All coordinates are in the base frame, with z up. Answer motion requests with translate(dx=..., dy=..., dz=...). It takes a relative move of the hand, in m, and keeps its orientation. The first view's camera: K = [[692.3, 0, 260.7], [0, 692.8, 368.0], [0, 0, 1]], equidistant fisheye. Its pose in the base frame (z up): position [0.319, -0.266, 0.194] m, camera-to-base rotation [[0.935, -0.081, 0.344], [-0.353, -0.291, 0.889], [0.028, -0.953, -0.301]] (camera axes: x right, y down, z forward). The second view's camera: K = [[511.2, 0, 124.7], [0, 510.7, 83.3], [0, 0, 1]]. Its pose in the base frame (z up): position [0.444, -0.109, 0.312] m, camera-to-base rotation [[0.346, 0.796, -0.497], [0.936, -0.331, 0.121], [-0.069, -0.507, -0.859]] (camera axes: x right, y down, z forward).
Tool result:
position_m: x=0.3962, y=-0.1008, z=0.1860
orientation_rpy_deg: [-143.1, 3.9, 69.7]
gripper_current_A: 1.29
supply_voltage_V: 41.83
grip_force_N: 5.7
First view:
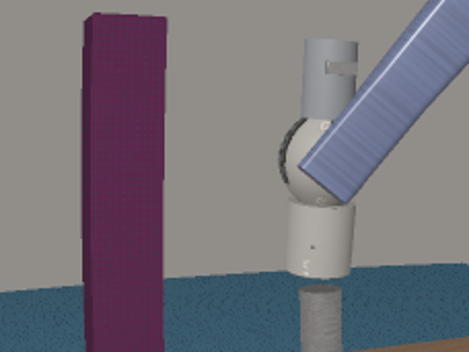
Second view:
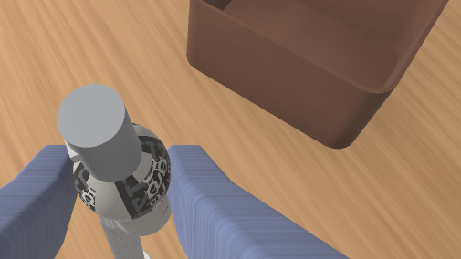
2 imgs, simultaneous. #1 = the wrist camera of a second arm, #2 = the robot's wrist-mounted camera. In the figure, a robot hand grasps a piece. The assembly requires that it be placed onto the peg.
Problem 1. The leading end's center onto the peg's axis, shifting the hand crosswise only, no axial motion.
translate(dx=-0.0028, dy=-0.0078, dz=-0.0002)
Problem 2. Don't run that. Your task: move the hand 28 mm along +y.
translate(dx=0.0000, dy=0.0280, dz=0.0000)
